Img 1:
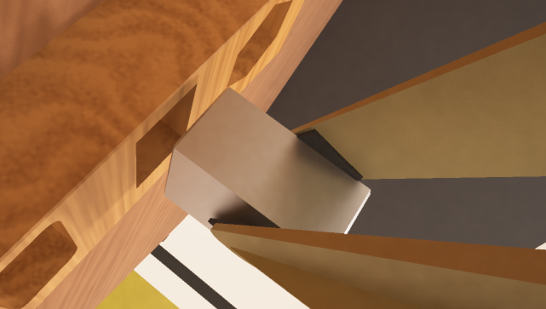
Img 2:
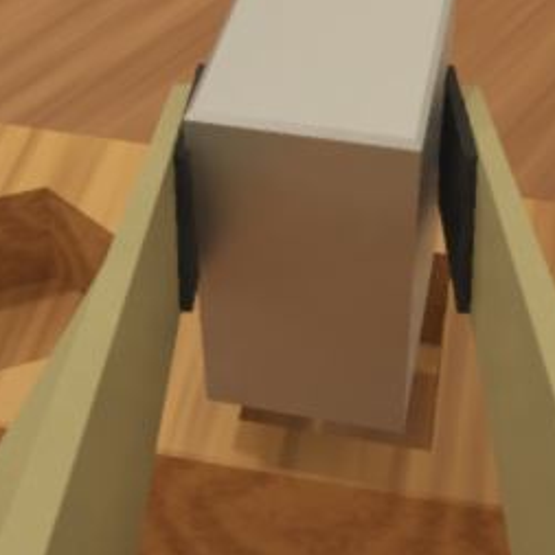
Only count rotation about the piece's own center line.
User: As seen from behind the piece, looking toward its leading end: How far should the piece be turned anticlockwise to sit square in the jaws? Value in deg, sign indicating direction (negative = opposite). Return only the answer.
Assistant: 11
